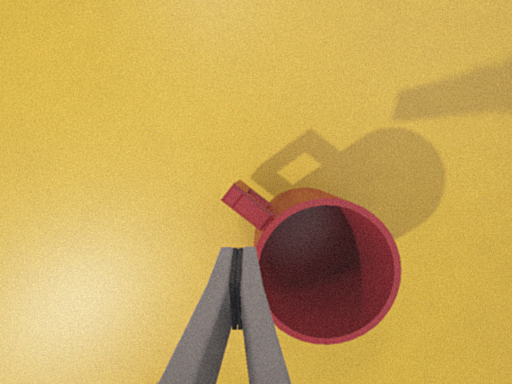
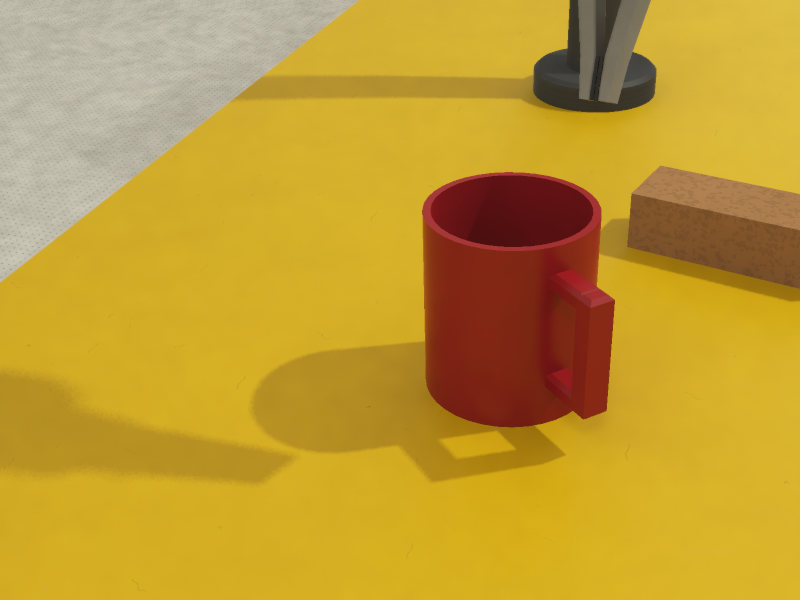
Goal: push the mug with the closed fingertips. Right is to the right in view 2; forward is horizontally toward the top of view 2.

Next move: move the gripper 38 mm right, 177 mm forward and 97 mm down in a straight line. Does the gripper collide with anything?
No
